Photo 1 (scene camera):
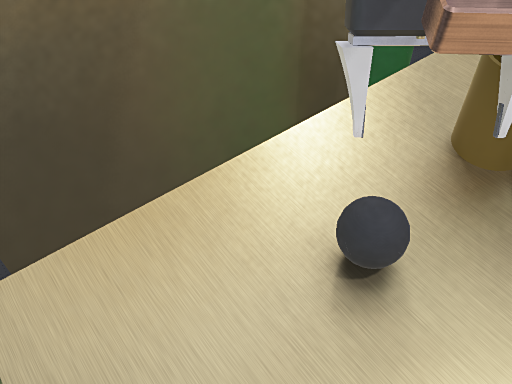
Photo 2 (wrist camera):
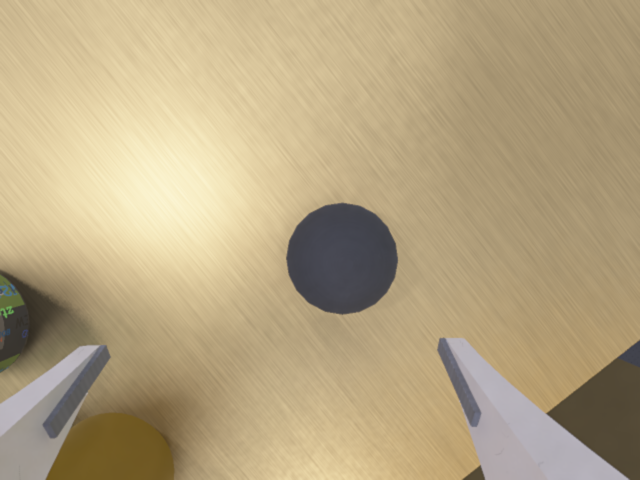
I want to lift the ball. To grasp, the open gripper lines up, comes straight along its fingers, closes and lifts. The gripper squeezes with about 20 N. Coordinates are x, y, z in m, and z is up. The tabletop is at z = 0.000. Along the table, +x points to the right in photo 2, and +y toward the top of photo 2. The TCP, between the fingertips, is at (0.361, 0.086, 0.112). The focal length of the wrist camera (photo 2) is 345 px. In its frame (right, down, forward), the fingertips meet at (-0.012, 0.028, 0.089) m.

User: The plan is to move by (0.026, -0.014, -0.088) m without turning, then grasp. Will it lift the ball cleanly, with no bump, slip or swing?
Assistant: No
